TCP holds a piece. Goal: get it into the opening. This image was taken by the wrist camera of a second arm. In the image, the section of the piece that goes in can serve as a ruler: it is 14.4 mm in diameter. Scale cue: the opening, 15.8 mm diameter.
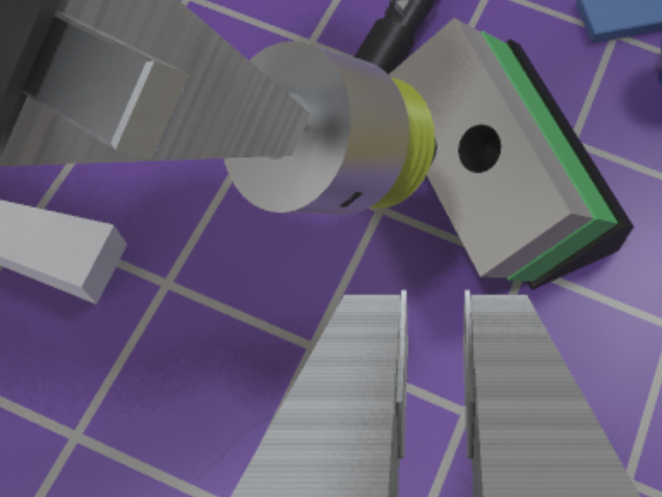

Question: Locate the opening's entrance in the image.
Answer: (479, 148)
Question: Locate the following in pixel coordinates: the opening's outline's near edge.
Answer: (500, 154)
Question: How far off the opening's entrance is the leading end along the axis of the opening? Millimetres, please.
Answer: 43.3 mm
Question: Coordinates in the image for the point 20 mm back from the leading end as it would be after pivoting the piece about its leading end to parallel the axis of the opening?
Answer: (372, 137)
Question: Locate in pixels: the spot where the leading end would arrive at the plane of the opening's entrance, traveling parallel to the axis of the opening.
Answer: (491, 168)
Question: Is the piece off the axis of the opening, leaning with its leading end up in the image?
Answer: Yes
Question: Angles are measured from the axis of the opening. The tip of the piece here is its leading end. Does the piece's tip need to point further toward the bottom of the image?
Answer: Yes
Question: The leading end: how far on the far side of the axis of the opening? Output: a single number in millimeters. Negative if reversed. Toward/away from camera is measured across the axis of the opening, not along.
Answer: -6.2
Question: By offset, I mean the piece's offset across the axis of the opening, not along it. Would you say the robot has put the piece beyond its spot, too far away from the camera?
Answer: No
